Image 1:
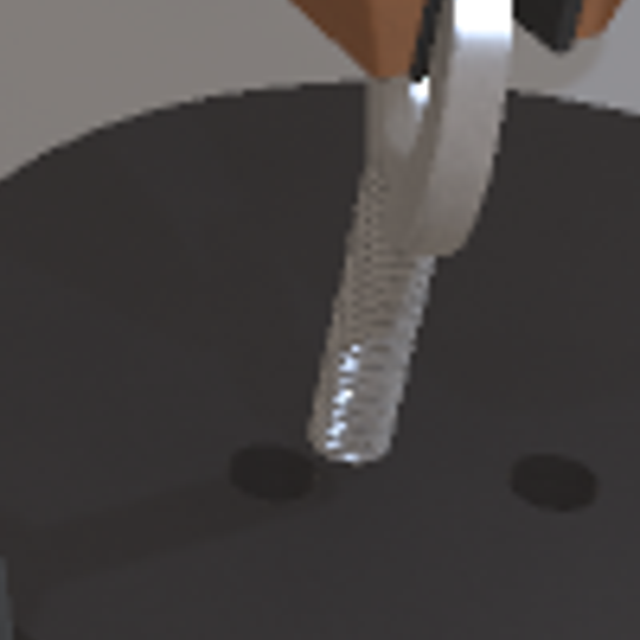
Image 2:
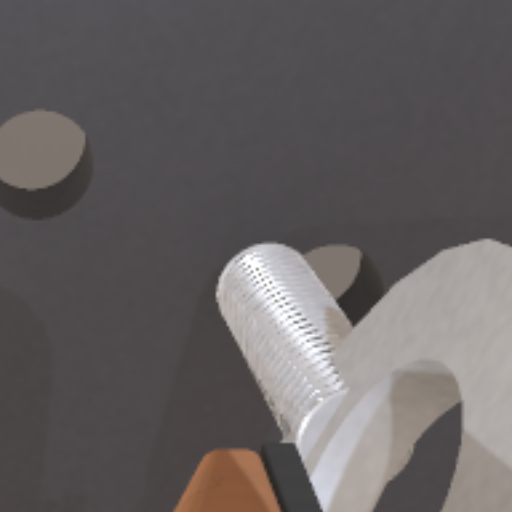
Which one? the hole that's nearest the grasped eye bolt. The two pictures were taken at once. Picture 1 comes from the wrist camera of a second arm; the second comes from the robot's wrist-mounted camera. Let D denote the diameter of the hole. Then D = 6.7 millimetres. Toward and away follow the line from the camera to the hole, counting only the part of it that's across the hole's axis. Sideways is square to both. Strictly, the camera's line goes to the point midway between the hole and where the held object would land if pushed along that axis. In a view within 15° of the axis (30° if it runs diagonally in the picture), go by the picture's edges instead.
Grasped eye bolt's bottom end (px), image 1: (348, 438)
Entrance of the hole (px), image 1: (272, 472)
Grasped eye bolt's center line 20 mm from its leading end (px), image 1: (401, 208)
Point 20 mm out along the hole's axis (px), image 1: (316, 240)
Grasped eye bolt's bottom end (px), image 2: (264, 287)
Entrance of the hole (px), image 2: (329, 295)
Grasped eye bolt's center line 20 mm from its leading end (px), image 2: (340, 415)
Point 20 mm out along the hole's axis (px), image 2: (411, 433)
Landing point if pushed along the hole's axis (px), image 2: (256, 270)
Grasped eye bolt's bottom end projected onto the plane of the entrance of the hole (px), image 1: (341, 471)
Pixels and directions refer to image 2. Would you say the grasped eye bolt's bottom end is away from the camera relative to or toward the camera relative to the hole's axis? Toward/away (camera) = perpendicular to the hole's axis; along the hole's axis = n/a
Toward
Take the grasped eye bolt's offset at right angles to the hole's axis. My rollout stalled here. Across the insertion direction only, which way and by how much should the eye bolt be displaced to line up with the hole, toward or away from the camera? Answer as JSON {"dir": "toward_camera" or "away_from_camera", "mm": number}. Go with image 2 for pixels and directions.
{"dir": "away_from_camera", "mm": 4.0}
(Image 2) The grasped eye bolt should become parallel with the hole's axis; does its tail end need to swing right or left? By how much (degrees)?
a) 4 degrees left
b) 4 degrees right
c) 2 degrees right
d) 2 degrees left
d
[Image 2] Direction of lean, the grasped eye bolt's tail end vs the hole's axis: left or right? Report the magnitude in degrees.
2 degrees right
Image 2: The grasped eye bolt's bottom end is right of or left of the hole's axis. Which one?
Left
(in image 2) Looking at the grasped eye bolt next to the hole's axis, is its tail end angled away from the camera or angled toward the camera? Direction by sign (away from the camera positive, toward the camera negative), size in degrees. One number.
-2
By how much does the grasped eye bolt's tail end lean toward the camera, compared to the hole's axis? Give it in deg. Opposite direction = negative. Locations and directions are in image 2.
2
